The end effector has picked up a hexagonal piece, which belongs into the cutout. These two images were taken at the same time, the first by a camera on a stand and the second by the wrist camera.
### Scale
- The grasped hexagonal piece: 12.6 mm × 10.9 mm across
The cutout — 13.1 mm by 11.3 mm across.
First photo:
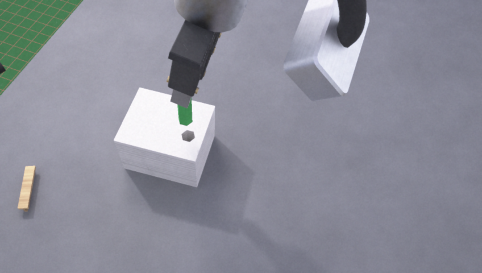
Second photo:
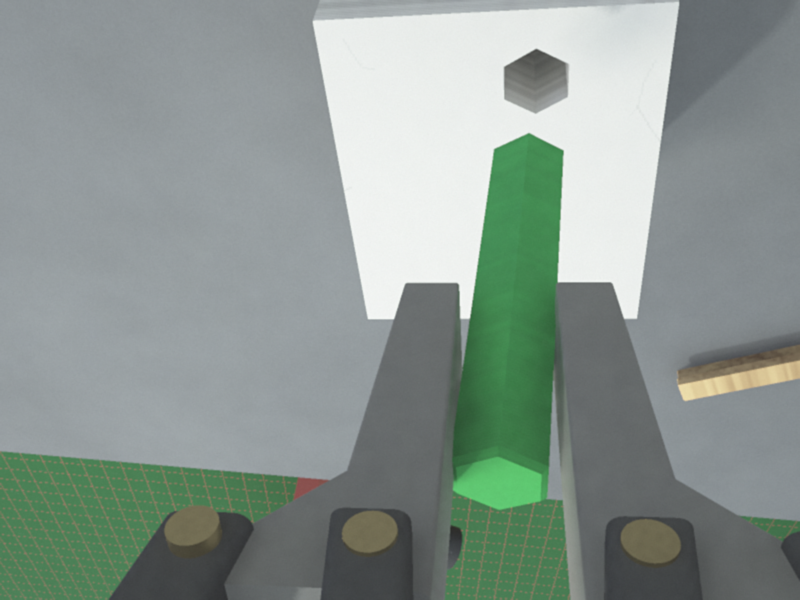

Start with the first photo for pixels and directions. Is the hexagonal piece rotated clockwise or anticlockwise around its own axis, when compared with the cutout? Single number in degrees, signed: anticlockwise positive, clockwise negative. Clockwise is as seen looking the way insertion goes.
-0.7
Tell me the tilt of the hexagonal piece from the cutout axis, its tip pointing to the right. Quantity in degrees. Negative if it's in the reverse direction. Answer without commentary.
-1.3
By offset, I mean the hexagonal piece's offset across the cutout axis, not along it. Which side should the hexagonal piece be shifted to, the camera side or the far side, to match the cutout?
The camera side, 2.1 mm.
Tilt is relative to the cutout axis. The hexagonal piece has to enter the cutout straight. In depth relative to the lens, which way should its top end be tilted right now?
Toward the lens
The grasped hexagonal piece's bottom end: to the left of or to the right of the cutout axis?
left
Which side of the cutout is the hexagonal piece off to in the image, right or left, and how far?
Left, 1.2 mm
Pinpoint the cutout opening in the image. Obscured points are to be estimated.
[188, 135]
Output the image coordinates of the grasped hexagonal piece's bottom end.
[185, 120]
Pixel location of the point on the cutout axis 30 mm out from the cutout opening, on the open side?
[186, 116]
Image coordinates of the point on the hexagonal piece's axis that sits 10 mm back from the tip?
[185, 113]
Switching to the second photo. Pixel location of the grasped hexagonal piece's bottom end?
[528, 162]
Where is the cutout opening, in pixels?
[536, 82]
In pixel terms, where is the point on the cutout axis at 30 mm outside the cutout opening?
[539, 187]
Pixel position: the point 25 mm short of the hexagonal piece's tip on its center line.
[518, 269]
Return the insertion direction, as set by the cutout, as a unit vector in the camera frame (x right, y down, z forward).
[0.09, -0.71, 0.70]
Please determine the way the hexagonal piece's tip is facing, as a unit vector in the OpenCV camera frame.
[0.16, -0.71, 0.69]
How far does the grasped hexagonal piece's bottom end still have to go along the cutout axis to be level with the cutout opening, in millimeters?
21.1 mm
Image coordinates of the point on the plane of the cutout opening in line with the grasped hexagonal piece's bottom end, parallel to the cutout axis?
[527, 92]
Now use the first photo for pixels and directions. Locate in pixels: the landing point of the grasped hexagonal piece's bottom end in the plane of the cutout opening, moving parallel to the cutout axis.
[186, 133]
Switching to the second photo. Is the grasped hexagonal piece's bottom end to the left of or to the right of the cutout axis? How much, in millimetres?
left, 1.6 mm
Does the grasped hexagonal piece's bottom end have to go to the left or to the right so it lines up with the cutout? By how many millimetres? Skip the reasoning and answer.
right, 1.6 mm
